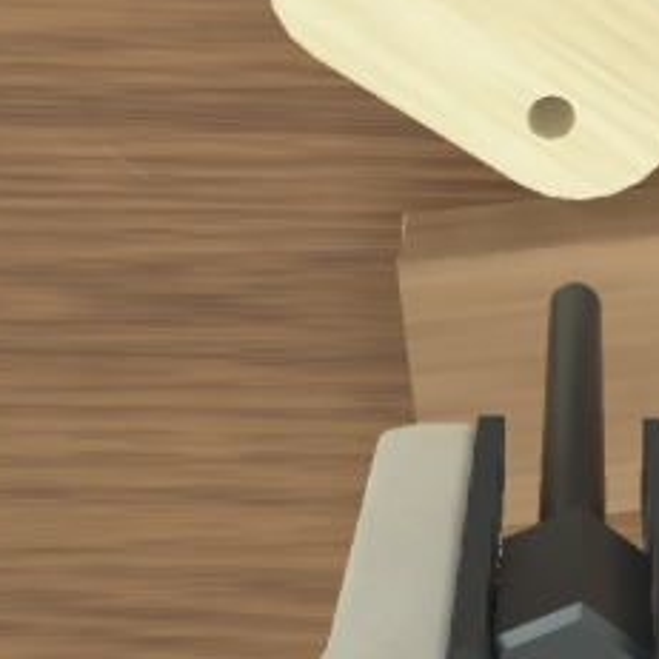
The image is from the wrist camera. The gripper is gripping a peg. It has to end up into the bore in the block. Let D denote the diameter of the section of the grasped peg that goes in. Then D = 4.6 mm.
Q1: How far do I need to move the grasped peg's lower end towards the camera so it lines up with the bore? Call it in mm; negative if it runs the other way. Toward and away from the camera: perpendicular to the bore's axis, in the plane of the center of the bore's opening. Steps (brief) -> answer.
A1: Tip at [575, 304], bore at [551, 117]
Gap along the axis ≈ 31.4 mm
Pushed straight in, it lands at [560, 91]
Its miss has a component of 25.5 px nearer to the camera
Scale that way ≈ 7.78 px/mm
Offset = 25.5 / 7.78 = 3.3 mm
=> -3.3
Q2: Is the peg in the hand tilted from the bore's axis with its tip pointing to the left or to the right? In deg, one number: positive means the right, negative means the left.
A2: 3
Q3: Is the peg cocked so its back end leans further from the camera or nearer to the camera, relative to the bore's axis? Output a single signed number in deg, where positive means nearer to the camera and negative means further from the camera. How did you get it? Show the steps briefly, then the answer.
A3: If it were straight, the peg would be seen about 42° from end-on
It's seen about 31° from end-on
Its back end leans 42 - 31 = 11° nearer to the camera, so its tip points further from the camera
=> 11
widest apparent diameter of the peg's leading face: 39 px
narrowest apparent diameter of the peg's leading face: 38 px
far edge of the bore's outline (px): [552, 139]
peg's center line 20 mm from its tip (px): [572, 474]
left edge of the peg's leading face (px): [556, 305]
